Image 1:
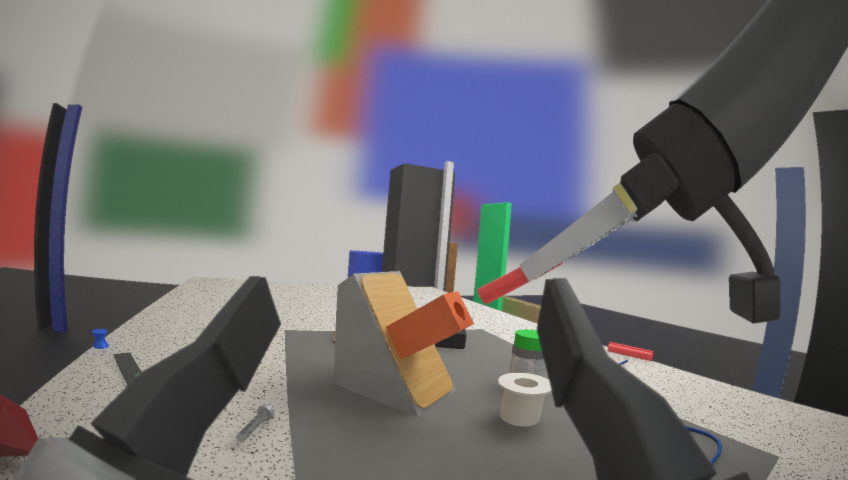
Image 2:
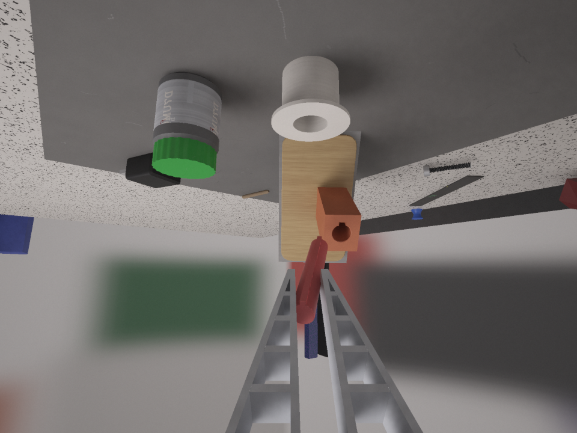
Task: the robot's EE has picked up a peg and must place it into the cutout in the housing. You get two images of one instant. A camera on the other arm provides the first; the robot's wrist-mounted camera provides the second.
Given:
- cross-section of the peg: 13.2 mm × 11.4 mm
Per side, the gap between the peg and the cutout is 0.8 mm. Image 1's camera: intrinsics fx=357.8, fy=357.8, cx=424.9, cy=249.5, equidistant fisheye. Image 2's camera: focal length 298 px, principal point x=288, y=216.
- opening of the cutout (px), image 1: x=459, y=309
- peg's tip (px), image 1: x=480, y=295
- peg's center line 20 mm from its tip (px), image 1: x=504, y=283
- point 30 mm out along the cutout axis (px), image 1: x=493, y=290
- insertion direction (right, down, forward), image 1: [-0.75, 0.50, 0.43]
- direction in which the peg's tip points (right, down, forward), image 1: [-0.85, 0.48, 0.24]
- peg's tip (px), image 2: x=319, y=246
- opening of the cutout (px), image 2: x=341, y=233
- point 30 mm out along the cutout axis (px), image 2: x=349, y=256
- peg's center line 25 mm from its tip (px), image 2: x=314, y=267
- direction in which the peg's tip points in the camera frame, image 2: [0.21, -0.39, 0.90]
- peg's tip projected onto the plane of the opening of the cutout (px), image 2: x=317, y=236
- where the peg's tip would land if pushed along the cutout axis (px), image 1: x=467, y=303

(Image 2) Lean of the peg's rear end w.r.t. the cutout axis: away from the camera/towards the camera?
towards

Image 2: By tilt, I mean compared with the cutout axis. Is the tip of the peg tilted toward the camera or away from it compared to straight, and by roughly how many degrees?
Away from the camera, 4°

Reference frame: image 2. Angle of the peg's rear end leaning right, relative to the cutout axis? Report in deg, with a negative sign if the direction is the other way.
-11

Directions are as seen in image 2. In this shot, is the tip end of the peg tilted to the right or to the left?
It's tilted to the right.

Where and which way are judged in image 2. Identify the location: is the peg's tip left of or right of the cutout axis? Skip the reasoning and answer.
left

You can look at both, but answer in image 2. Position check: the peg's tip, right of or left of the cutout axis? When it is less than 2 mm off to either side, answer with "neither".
left
